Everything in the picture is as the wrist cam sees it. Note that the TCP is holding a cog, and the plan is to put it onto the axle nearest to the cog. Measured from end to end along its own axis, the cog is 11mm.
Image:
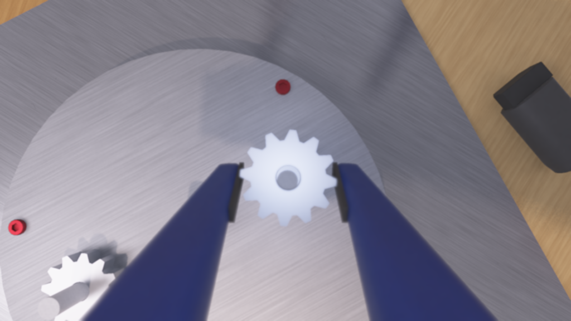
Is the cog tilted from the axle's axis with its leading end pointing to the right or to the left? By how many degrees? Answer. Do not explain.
right, 0.3°
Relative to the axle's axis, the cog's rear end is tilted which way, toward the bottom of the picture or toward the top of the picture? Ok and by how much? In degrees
down, 1.0°
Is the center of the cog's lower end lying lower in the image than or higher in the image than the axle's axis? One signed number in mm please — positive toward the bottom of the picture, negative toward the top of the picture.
-1.1
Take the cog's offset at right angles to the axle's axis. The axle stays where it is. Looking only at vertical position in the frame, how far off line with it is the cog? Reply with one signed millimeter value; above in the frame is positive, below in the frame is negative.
+1.1 mm
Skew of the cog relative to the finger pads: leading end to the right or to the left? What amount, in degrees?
0.0°
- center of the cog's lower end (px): (288, 177)
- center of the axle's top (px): (287, 180)
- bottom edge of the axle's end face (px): (287, 191)
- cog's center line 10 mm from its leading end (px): (288, 177)
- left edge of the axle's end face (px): (276, 180)
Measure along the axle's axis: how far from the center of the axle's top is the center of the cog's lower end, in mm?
Unclear from nearly end-on: probably 0 to 14 mm. A side view would settle it.
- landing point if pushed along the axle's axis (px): (288, 177)
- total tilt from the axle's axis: 1.1°
